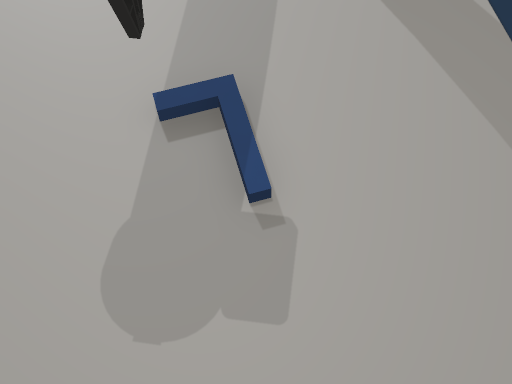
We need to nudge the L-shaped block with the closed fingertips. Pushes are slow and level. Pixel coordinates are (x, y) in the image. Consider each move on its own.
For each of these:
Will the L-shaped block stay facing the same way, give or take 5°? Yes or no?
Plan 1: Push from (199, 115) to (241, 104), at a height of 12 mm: No
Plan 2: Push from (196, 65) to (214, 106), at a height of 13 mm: Yes
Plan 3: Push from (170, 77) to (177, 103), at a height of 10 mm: No
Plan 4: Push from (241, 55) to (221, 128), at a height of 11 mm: Yes
